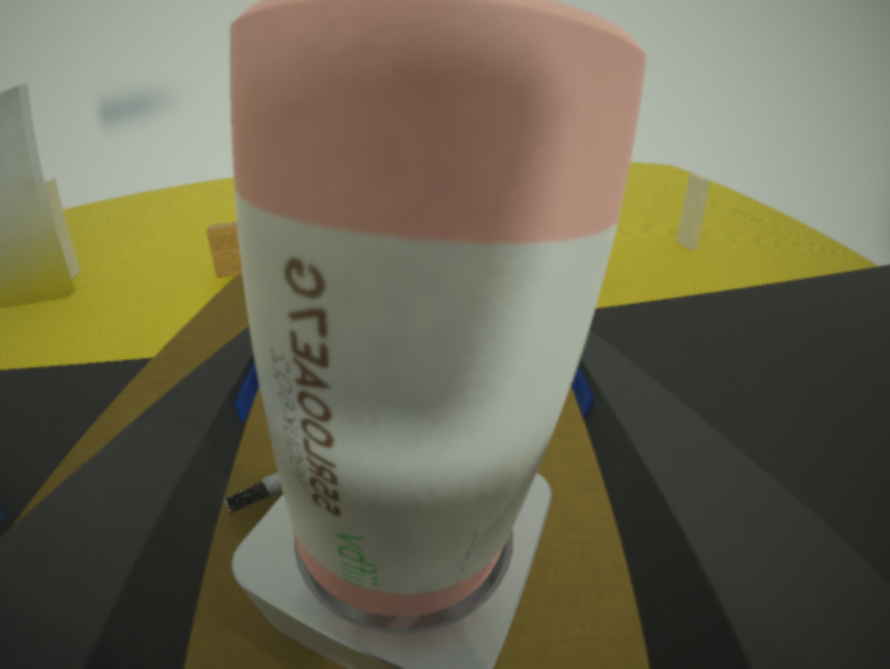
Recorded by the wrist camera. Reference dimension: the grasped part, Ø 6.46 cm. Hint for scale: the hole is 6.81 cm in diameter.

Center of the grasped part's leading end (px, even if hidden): (399, 524)
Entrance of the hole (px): (403, 531)
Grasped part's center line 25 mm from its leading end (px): (403, 477)
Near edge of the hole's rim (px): (409, 627)
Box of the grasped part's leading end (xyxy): [302, 453, 494, 611]
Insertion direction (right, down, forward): [0.02, 0.87, 0.50]
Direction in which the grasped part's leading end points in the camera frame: [-0.06, 0.87, 0.50]
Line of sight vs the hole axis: 30.5 deg
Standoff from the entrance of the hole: 7 mm
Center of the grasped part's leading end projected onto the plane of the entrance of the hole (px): (400, 534)
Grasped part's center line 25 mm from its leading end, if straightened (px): (396, 477)
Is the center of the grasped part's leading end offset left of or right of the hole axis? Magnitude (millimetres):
1 mm left
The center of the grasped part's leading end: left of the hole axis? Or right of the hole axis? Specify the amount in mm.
1 mm left
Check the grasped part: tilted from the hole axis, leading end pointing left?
Yes
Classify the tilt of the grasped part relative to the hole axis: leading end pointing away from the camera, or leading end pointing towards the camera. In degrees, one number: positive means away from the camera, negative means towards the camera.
0.3
